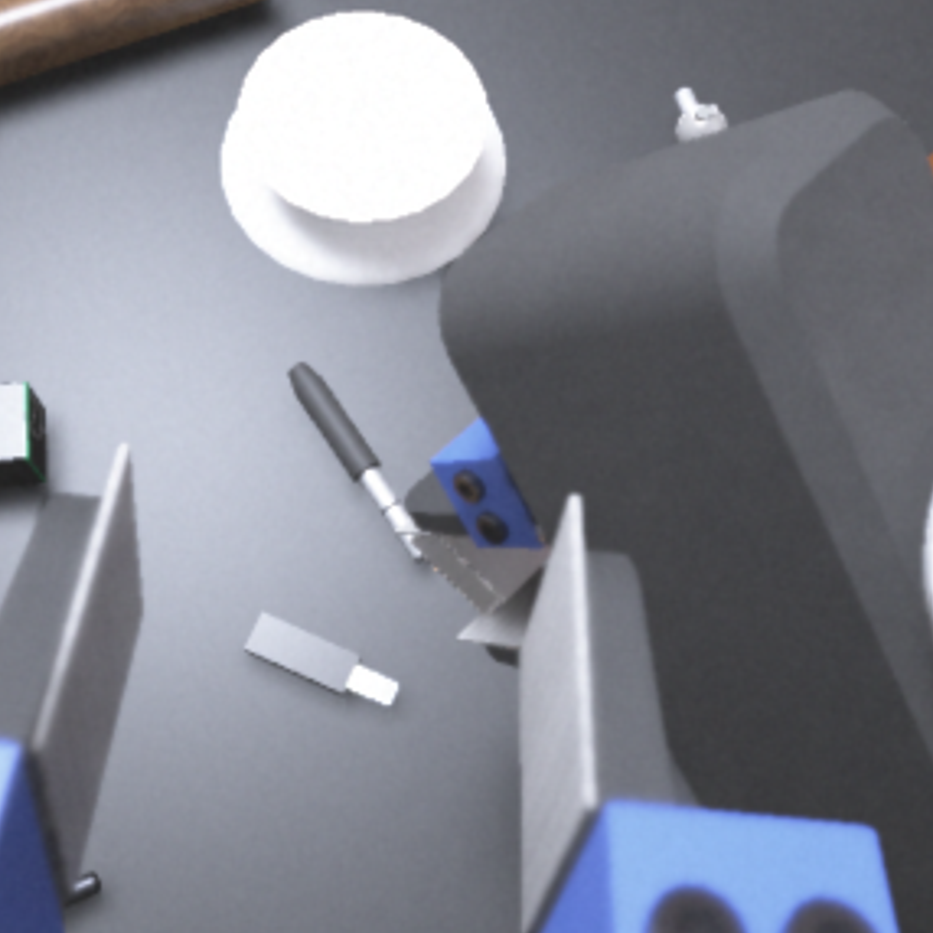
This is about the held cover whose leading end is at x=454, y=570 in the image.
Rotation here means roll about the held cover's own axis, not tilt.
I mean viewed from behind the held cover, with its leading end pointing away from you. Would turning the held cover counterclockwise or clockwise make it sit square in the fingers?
Counterclockwise
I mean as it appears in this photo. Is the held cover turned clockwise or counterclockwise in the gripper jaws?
Counterclockwise
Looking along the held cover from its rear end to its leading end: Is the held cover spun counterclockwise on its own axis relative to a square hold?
No
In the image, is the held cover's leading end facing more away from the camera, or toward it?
Toward
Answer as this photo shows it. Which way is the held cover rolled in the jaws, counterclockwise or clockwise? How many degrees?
Counterclockwise, 30°
